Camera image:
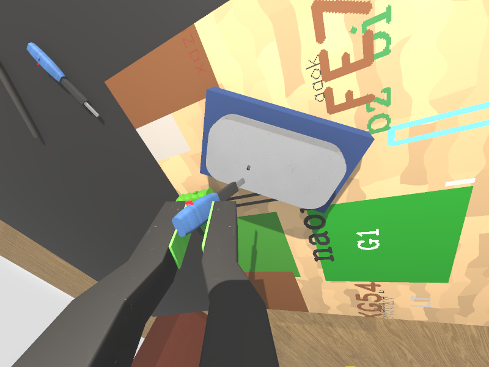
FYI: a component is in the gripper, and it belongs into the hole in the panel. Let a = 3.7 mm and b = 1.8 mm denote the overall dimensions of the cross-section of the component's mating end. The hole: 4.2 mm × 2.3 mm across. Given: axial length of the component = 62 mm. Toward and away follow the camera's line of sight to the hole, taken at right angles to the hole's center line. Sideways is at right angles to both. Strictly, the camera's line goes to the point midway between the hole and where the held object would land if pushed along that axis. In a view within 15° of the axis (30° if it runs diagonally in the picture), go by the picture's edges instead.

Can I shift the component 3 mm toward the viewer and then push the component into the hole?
No. Swing the component's back end 14 degrees to the right and 10 degrees away from the viewer, pivoting on its tip. Twist it 38 degrees clockwise, as seen from its back end. Then make that move, and guide it straight in.
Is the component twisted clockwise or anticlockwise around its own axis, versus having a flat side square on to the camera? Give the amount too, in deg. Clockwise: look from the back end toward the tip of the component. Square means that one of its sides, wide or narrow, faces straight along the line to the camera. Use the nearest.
Can't tell exactly from this view: somewhere between 43 degrees clockwise and 8 degrees anticlockwise. I'd look again from closer, or from another side.
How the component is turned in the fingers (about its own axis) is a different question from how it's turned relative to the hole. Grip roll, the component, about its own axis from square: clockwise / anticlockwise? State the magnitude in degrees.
Hard to tell from this view: somewhere between 13 degrees clockwise and 38 degrees anticlockwise. A closer look or another angle would help.
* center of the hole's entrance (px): (248, 167)
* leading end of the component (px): (243, 180)
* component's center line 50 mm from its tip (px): (197, 213)
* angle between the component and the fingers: 27 degrees
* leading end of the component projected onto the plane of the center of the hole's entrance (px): (247, 171)
